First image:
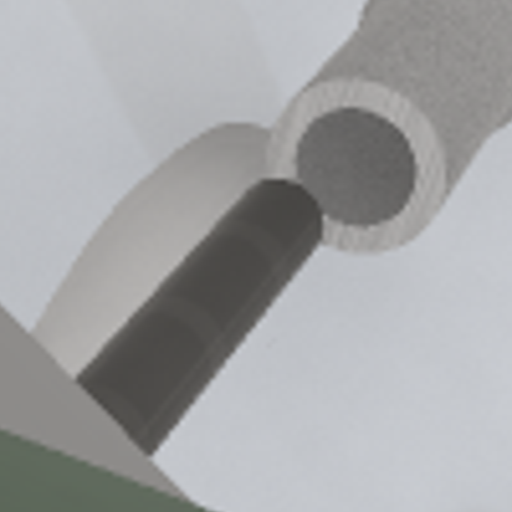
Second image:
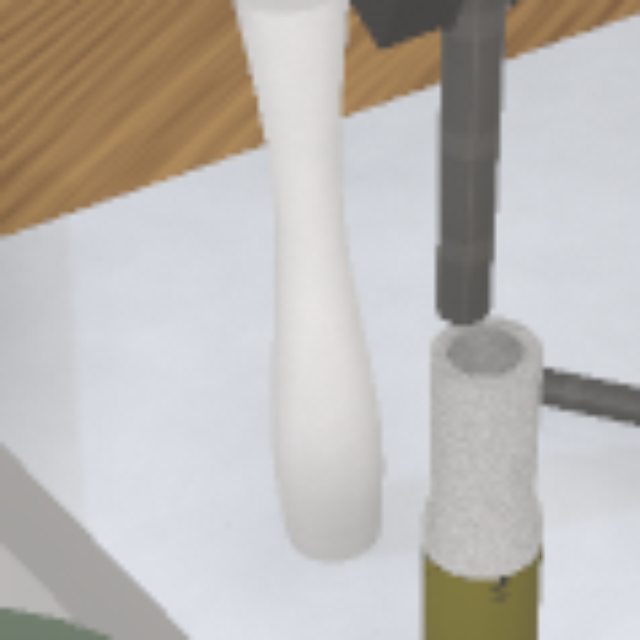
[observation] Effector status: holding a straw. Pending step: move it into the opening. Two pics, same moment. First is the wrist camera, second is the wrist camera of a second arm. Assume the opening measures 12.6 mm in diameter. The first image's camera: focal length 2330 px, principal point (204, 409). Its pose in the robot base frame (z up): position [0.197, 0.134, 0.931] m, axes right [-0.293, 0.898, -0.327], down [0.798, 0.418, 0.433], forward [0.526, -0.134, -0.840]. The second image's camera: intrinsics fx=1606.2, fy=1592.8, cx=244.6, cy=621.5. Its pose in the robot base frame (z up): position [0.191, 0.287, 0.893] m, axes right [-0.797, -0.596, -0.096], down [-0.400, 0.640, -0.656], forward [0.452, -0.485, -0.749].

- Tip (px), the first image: (280, 221)
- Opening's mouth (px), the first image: (355, 167)
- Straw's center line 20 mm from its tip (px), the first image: (217, 294)
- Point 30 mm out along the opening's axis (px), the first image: (263, 284)
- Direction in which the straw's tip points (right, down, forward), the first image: [0.32, -0.41, 0.85]
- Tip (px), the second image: (463, 307)
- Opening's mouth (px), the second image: (486, 352)
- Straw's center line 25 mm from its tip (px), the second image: (467, 180)
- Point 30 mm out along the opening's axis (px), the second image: (489, 197)
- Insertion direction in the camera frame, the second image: [0.10, 0.66, 0.75]
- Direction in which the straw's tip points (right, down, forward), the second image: [0.07, 0.65, 0.76]
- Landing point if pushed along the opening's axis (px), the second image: (463, 322)
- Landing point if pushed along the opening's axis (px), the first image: (289, 210)

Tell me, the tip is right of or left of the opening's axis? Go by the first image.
Left

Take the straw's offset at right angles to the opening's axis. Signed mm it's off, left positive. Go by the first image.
6.8 mm

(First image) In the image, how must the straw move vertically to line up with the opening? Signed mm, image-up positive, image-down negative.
+5.5 mm

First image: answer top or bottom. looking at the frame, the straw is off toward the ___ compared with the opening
bottom

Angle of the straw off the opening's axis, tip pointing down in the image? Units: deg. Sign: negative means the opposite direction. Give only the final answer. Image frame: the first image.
1

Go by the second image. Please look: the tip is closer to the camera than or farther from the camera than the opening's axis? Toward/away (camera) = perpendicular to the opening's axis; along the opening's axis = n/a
Farther
